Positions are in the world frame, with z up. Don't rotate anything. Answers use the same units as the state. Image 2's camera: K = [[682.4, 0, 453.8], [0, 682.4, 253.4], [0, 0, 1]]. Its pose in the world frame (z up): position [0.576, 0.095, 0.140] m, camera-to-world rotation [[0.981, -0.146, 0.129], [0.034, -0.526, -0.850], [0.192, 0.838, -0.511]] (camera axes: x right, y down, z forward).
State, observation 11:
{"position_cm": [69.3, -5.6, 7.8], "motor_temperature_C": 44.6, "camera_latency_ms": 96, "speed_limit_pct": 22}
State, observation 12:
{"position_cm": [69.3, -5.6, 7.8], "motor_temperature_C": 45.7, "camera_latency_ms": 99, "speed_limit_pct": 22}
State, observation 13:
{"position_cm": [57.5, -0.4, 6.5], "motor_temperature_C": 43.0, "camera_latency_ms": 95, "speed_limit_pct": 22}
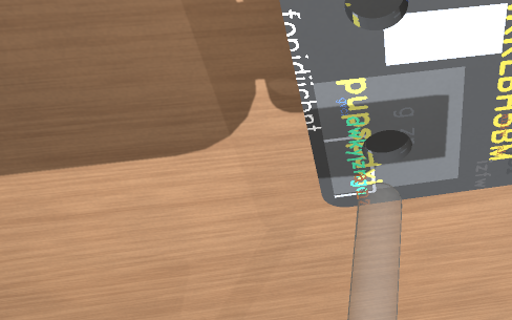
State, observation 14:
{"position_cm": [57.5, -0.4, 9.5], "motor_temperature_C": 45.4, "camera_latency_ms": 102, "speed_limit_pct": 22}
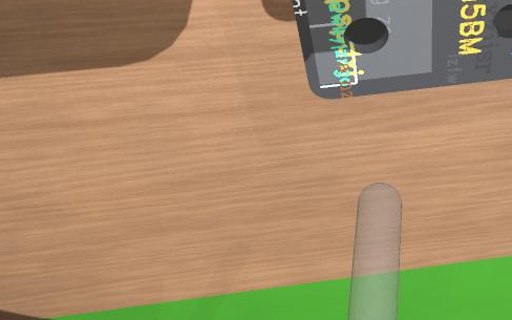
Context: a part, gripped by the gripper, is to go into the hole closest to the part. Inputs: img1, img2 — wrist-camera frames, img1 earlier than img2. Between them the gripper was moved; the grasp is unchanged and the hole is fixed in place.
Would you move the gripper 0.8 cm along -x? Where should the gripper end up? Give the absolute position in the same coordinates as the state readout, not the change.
[56.7, -0.4, 9.5]
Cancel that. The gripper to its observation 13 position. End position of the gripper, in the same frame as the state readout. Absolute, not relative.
[57.5, -0.4, 6.5]
